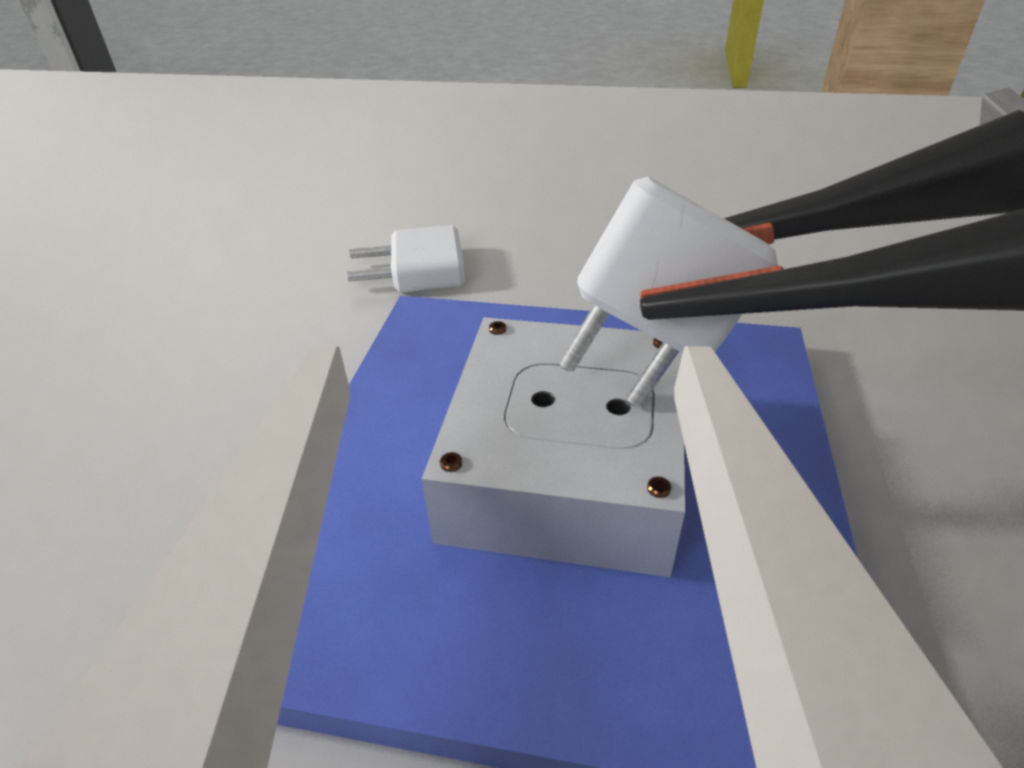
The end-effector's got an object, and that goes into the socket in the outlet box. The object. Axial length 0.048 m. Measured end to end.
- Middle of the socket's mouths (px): (580, 402)
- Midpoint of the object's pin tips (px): (599, 385)
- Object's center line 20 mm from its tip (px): (642, 318)
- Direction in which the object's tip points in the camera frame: [-0.45, 0.79, 0.42]
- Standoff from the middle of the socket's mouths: 5 mm
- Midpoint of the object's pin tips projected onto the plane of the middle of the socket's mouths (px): (598, 400)

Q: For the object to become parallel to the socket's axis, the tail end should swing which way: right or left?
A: Left

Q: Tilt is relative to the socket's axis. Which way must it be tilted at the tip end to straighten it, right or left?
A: right

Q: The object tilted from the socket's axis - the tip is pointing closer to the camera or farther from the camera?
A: Closer

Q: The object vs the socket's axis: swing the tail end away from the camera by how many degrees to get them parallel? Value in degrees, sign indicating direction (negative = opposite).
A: -16

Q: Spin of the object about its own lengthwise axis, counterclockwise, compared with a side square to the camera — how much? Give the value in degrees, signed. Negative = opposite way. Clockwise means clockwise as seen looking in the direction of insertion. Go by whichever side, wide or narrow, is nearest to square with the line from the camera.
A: 13

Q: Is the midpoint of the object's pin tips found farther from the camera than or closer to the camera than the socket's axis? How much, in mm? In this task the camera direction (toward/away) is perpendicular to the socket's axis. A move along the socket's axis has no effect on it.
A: 1 mm farther
